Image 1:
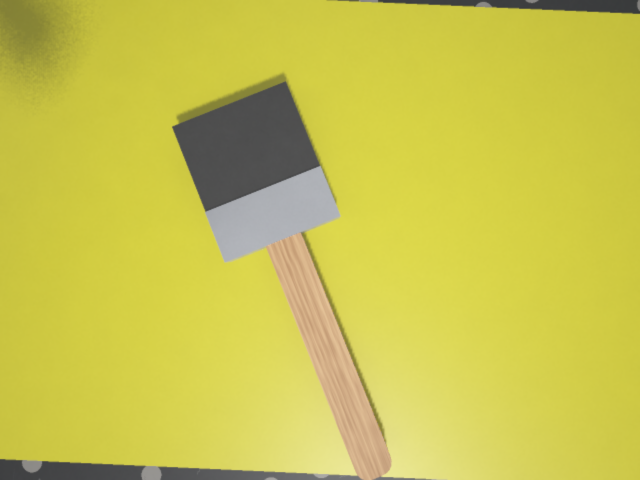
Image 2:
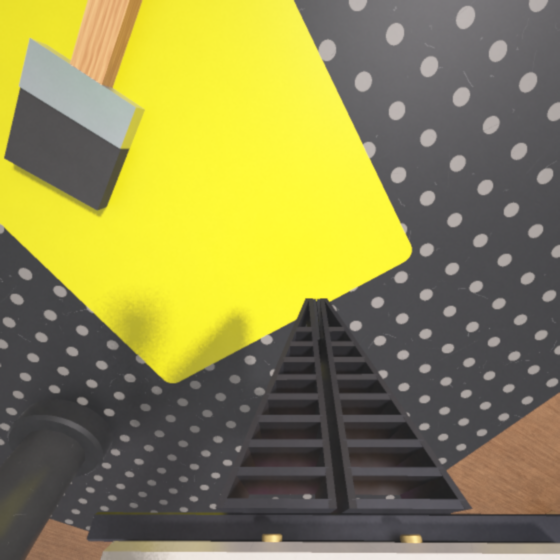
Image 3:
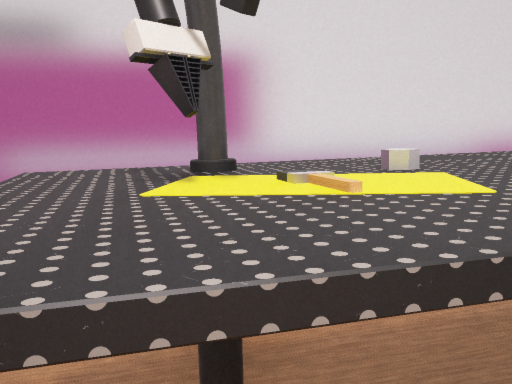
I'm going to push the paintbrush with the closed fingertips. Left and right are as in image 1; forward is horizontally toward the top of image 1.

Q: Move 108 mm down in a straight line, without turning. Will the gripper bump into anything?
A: Yes.
